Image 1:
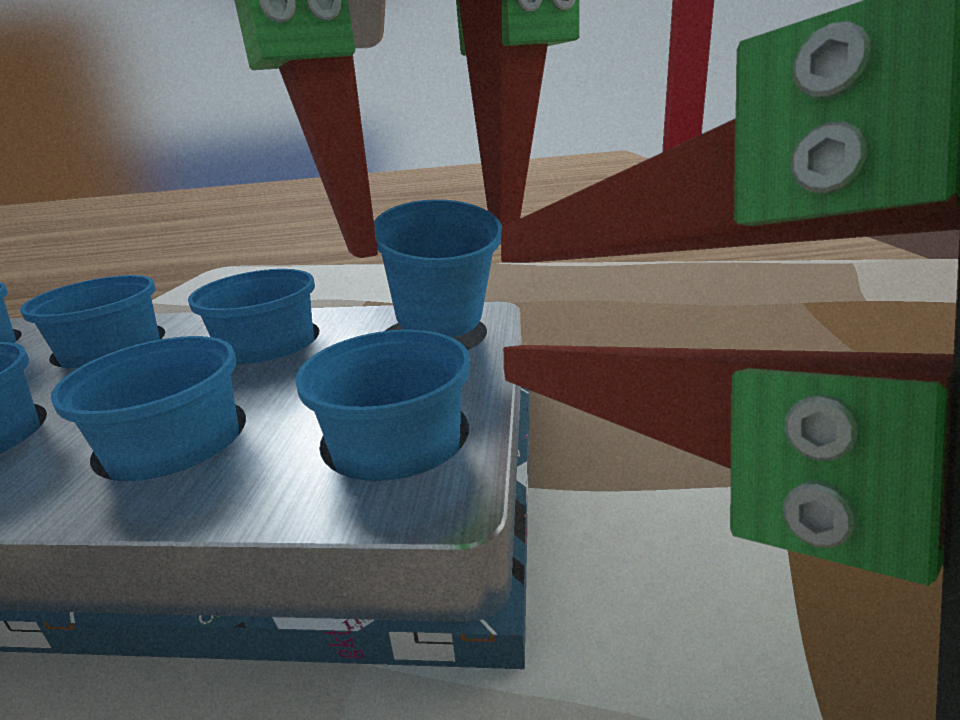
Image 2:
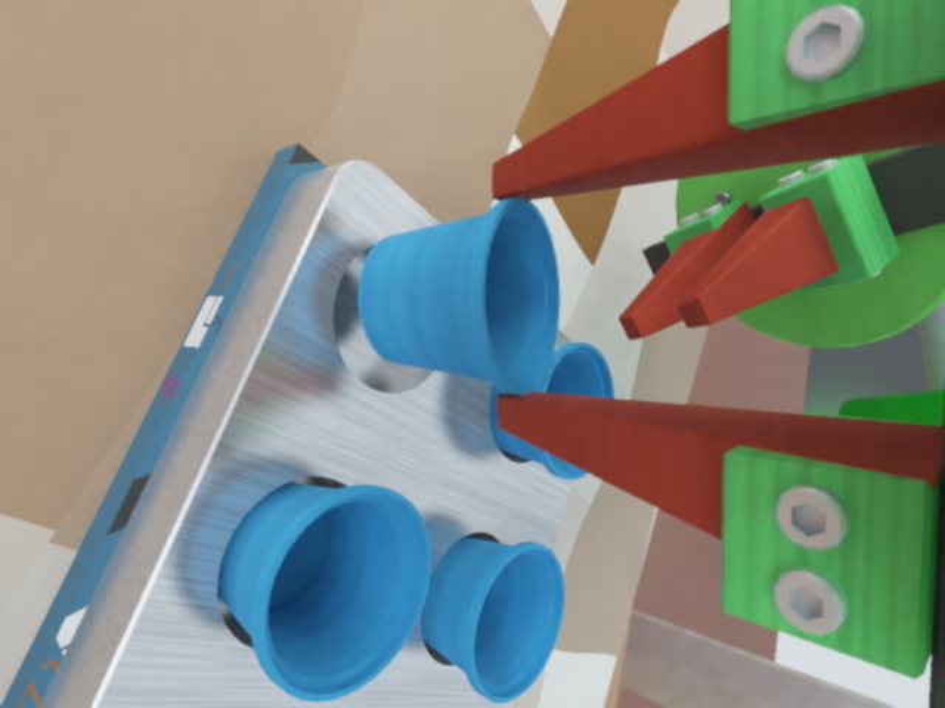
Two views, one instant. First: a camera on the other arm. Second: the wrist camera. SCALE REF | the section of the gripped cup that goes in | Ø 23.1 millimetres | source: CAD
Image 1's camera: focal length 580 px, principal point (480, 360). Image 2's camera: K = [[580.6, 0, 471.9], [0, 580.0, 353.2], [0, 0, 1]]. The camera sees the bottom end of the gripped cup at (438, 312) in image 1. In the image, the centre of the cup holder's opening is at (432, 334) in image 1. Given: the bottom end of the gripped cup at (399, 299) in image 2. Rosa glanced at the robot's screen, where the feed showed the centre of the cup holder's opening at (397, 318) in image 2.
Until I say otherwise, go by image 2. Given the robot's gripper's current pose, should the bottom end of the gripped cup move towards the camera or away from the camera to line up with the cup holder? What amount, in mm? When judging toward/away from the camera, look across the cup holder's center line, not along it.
3 mm away
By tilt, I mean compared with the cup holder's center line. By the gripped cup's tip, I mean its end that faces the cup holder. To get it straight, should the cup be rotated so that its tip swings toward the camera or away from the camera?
Away from the camera
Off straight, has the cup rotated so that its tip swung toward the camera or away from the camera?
Toward the camera
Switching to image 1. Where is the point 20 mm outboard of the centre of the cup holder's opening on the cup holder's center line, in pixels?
(424, 261)
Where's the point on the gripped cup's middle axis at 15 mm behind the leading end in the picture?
(437, 263)
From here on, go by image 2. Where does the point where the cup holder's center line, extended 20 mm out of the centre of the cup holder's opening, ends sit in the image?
(474, 318)
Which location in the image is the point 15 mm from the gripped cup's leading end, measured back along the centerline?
(472, 298)
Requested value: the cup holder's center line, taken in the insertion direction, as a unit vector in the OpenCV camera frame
[-0.74, -0.04, 0.68]
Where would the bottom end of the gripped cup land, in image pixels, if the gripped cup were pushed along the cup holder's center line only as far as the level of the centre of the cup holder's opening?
(384, 300)
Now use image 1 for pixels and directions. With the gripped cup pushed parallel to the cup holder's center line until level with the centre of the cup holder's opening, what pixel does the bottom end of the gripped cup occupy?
(440, 327)
